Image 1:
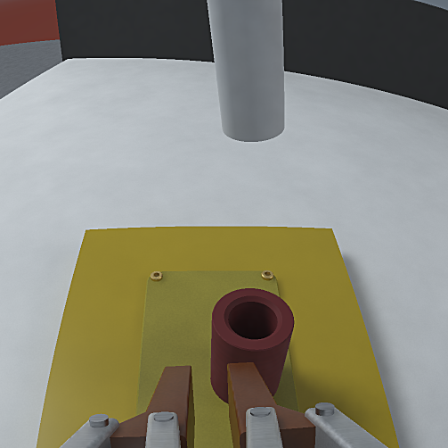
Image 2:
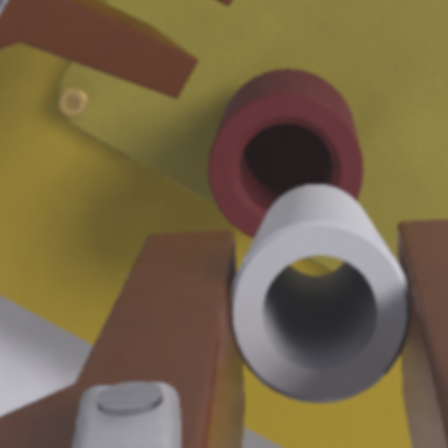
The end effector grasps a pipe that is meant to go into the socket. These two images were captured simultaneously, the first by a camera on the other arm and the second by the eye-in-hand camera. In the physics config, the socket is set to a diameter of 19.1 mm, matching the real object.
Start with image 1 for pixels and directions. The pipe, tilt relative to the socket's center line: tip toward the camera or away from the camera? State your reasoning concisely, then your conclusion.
Tip at (253, 126)
30 mm back along its center line: (246, 21)
If it were straight, that would be at (262, 18)
The difference has a component of 2.3 px toward the camera
At about 0.69 px/mm, that's 2.3 / 0.69 = 3.3 mm
Its rear end leans asin(3.3 / 30) = 6° that way, so its tip points away from the camera
=> Away

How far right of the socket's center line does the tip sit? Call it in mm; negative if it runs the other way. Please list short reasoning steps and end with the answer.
Tip at (253, 126), socket at (253, 317)
Gap along the axis ≈ 75.6 mm
Pushed straight in, it lands at (236, 312)
Its miss has a component of 17.0 px left
Scale that way ≈ 2.62 px/mm
Offset = 17.0 / 2.62 = 6.5 mm
=> -6.5

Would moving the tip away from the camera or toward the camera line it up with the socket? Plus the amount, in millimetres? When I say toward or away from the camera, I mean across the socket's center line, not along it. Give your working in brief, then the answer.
Tip at (253, 126), socket at (253, 317)
Gap along the axis ≈ 75.6 mm
Pushed straight in, it lands at (236, 312)
Its miss has a component of 2.8 px away from the camera
Scale that way ≈ 1.97 px/mm
Offset = 2.8 / 1.97 = 1.4 mm
=> Toward, 1.4 mm

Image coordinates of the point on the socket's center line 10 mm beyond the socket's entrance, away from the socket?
(255, 299)

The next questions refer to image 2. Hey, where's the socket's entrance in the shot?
(286, 170)

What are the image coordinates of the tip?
(316, 240)

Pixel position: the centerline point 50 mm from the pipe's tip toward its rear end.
(318, 276)

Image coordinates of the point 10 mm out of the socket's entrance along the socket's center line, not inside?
(285, 180)

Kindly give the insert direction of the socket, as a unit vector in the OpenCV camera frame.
[-0.05, -0.18, 0.98]

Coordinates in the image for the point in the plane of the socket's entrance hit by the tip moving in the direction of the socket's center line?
(311, 151)

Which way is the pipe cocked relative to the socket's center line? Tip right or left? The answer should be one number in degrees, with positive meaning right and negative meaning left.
0
